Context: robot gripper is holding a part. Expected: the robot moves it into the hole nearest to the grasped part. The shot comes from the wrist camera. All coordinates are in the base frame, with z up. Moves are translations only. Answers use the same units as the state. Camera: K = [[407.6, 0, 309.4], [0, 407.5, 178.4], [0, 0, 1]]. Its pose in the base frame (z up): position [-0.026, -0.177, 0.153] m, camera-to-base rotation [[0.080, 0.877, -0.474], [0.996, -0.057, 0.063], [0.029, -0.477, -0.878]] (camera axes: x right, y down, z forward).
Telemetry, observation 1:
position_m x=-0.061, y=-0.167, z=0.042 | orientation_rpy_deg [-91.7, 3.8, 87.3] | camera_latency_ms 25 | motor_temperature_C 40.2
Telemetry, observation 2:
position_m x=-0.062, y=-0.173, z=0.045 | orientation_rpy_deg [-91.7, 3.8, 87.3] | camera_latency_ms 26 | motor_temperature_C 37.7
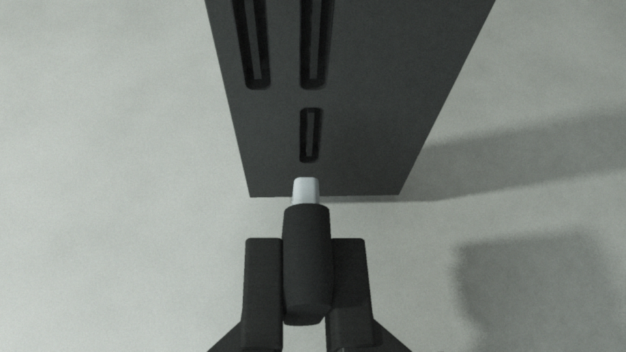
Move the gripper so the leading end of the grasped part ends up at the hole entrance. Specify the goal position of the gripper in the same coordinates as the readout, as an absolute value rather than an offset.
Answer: x=-0.088, y=-0.168, z=0.039
